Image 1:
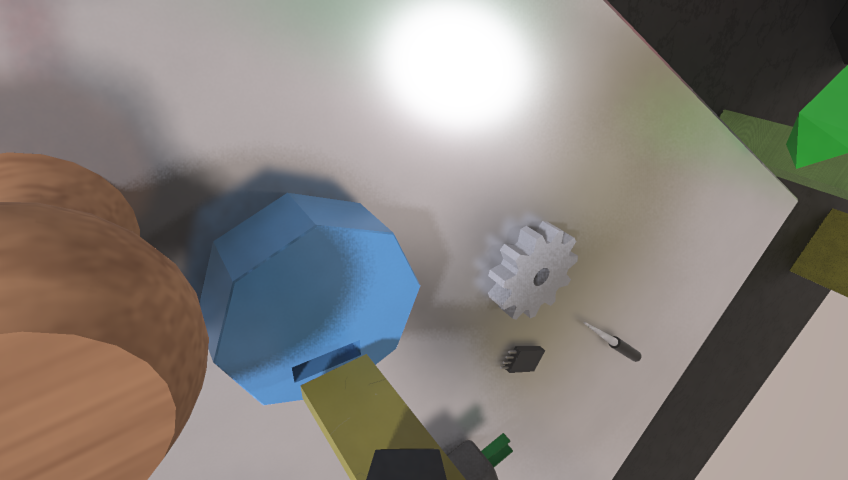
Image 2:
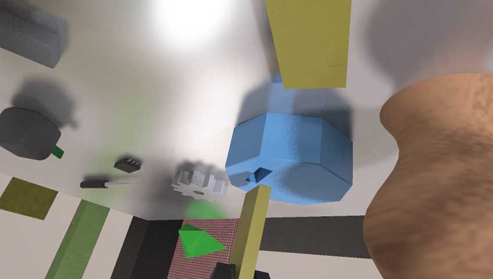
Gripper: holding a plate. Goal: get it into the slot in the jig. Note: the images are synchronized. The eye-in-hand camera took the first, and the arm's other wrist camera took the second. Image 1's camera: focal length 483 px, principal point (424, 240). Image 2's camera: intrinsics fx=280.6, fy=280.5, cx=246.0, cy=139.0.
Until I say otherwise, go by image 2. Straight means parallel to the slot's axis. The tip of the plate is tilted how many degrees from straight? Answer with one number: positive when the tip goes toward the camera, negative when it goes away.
+2°
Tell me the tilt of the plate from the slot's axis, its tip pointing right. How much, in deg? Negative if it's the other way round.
3
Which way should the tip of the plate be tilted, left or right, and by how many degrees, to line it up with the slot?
Left, 3 degrees
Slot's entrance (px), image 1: (327, 361)
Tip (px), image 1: (335, 375)
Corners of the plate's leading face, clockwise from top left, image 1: (300, 385), (366, 353), (367, 366), (302, 398)
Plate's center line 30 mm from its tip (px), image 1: (383, 445)
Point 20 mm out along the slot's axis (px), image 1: (353, 401)
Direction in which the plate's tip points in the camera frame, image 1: [-0.57, -0.47, 0.67]
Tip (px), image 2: (257, 190)
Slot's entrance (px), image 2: (258, 175)
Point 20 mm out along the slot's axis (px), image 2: (251, 213)
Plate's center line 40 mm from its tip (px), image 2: (239, 273)
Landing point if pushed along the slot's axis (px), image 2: (260, 176)
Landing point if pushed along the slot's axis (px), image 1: (325, 359)
